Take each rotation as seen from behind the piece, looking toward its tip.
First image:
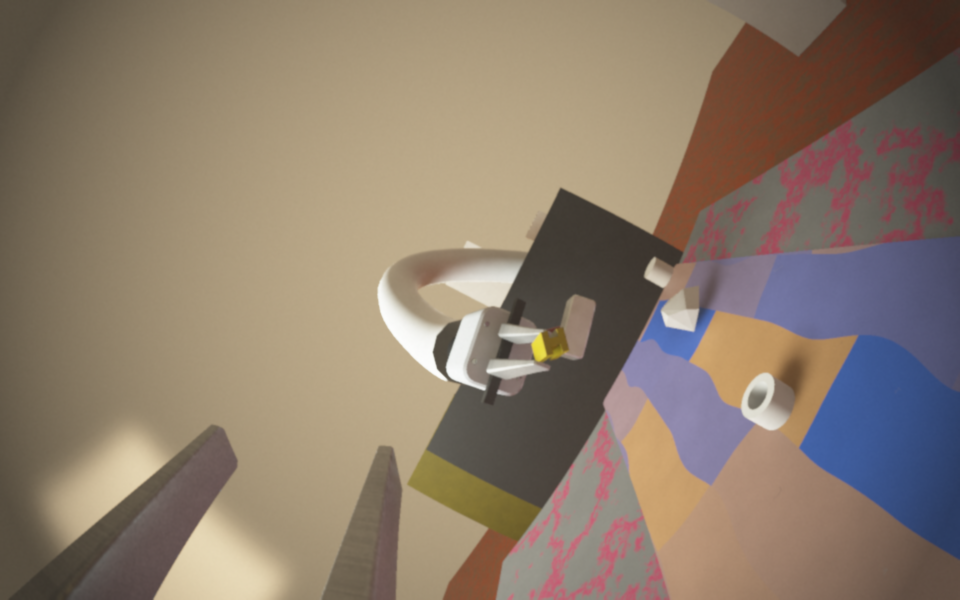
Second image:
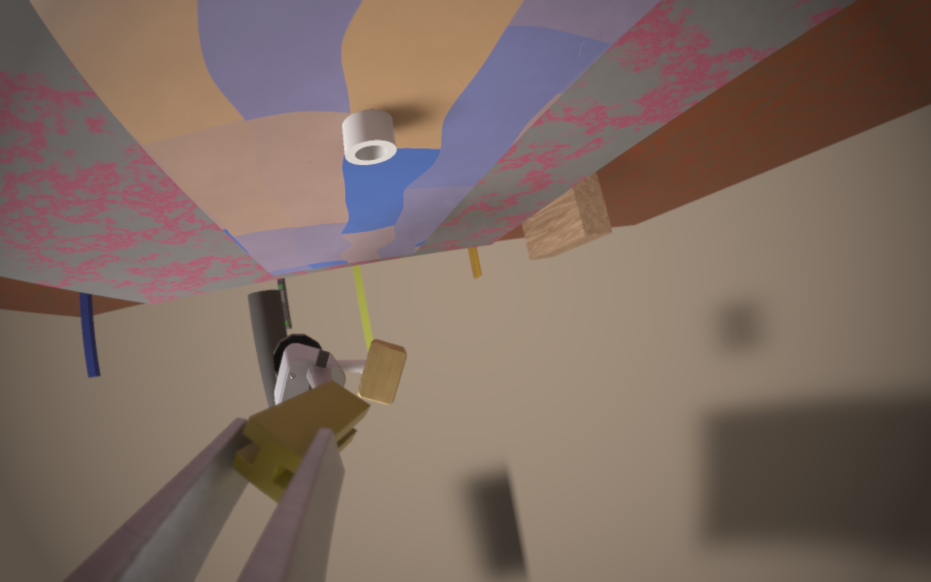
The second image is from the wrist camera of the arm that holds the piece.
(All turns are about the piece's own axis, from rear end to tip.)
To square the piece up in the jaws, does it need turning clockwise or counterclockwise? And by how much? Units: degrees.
31° counterclockwise
